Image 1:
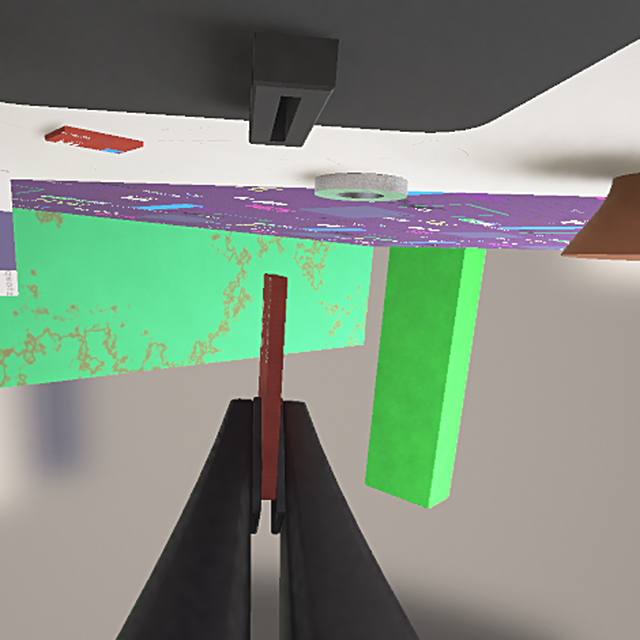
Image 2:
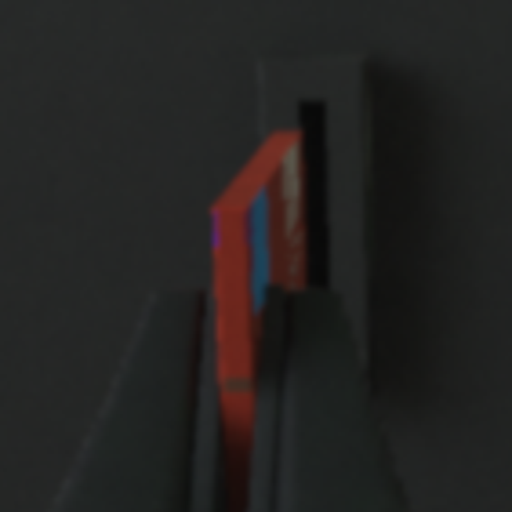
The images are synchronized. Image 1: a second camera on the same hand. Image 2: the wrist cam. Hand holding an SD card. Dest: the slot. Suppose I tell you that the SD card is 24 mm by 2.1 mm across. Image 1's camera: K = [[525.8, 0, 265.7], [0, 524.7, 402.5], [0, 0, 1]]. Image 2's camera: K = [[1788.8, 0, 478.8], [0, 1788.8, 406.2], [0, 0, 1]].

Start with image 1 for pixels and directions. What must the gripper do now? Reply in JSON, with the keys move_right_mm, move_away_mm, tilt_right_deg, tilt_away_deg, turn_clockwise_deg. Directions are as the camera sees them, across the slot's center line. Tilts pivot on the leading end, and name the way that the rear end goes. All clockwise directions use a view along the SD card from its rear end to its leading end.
{"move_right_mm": 0.1, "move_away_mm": -0.2, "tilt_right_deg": 0, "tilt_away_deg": 0, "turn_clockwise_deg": 0}
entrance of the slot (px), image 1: (283, 122)
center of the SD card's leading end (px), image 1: (274, 274)
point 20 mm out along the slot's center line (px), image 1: (275, 267)
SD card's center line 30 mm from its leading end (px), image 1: (264, 458)
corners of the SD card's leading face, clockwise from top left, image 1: (263, 273), (275, 273), (288, 277), (272, 276)
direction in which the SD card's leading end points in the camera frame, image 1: [0.05, -0.97, -0.25]
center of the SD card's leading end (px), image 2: (292, 286)
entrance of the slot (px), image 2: (315, 236)
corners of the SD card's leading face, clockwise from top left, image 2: (274, 132), (301, 132), (310, 432), (284, 432)
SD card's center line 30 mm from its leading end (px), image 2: (242, 393)
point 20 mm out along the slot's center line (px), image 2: (293, 285)
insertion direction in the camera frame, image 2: [0.00, -0.28, 0.96]
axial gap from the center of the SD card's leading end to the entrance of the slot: 21.1 mm
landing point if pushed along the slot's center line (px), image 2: (316, 234)
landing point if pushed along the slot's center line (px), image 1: (282, 123)
